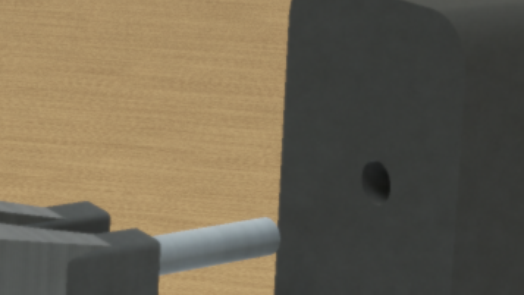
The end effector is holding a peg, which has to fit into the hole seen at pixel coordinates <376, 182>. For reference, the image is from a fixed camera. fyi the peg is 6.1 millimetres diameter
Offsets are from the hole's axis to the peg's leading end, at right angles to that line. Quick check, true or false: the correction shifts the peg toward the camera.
True
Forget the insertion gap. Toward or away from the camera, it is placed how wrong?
Too far away from the camera
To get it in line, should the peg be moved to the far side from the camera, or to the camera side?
To the camera side, 24.6 mm.
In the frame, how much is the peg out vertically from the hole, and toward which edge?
5.6 mm, toward the bottom edge
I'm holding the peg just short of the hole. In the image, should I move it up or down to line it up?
up
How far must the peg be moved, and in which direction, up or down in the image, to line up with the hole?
5.6 mm up
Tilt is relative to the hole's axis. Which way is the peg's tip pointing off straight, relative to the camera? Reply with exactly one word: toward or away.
away
